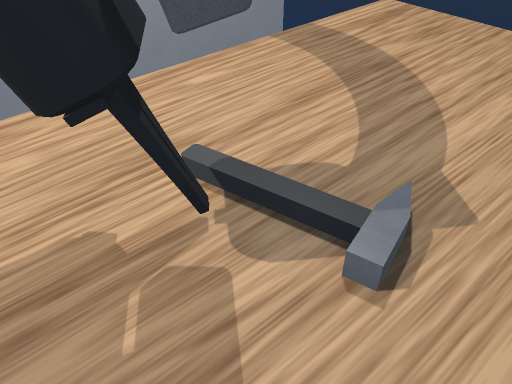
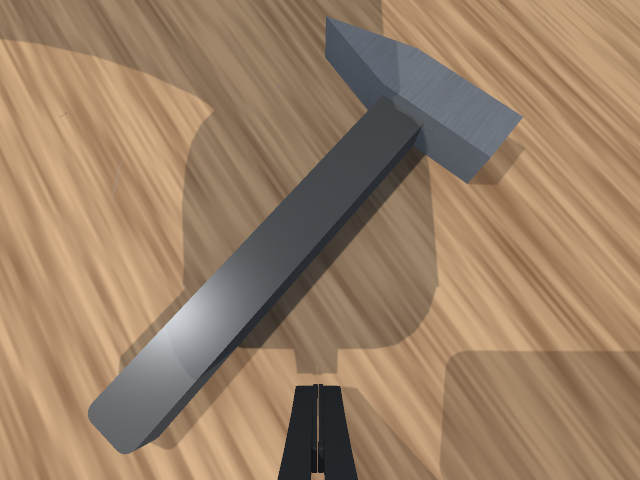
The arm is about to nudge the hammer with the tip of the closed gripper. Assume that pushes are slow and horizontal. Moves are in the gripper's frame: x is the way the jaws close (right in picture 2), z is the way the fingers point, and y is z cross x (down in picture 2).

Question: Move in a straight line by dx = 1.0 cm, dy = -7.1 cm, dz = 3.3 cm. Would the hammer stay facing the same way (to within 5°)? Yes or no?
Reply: No

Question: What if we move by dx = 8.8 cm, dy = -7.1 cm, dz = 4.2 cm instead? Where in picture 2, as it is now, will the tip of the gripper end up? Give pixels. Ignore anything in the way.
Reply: (533, 176)

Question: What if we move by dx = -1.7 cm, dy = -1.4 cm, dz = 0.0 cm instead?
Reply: (263, 352)

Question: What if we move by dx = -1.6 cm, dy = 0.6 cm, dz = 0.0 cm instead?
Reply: (267, 410)

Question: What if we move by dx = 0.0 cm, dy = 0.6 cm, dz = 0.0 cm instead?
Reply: (318, 411)
